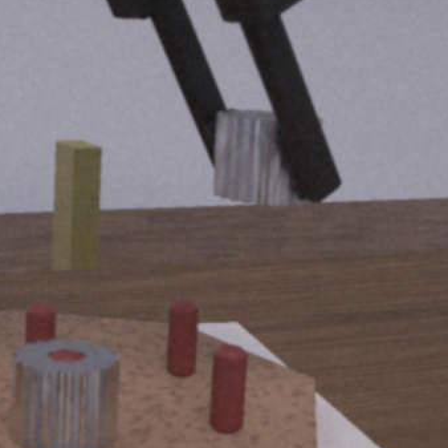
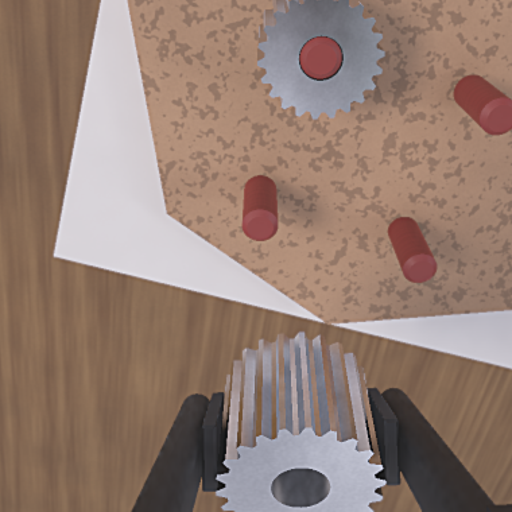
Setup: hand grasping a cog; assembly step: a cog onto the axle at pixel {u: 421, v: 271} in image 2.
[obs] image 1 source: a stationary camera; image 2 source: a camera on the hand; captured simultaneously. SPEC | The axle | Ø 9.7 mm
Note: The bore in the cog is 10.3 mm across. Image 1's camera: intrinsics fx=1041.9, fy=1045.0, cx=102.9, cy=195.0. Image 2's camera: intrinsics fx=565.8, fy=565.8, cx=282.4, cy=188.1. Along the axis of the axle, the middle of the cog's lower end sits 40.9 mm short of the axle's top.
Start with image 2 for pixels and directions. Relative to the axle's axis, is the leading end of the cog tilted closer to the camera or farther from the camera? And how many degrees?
1° farther
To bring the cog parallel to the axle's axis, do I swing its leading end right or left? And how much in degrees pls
1° left
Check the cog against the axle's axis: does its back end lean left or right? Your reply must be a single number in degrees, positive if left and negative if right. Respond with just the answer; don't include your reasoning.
+1
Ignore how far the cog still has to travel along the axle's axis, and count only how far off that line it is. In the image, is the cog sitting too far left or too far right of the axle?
Left
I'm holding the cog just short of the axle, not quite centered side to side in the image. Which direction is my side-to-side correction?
Rightward.
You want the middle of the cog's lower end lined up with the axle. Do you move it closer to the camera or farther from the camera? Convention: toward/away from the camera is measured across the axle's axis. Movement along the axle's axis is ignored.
farther
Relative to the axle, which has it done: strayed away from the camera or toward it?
toward
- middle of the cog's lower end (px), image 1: (264, 196)
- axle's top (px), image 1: (184, 302)
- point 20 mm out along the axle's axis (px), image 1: (187, 241)
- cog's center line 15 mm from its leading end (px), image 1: (267, 143)
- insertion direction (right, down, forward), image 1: [-0.04, 0.99, 0.17]
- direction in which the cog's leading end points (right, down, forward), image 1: [-0.04, 0.98, 0.18]
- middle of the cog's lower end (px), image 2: (295, 387)
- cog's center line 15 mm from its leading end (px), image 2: (298, 448)
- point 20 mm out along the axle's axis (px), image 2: (441, 319)
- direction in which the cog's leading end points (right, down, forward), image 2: [-0.02, -0.44, 0.90]
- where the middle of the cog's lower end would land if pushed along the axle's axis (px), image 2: (287, 273)
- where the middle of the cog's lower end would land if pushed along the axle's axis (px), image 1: (255, 334)
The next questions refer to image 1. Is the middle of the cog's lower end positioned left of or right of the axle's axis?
right
